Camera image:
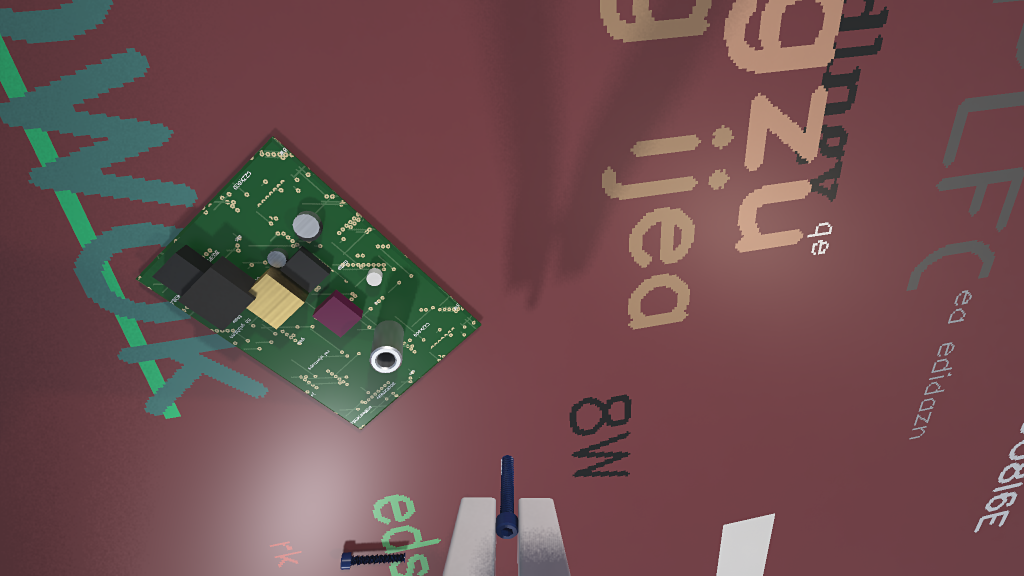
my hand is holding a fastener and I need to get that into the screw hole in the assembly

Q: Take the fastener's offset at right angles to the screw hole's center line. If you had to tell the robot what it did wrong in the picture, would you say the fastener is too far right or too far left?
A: I'd say it's too far right.
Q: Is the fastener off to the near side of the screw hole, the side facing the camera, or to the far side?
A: far
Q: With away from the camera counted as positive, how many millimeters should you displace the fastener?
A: -24.2 mm
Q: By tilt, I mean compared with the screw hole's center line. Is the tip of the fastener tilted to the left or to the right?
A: The tip is tilted to the right.
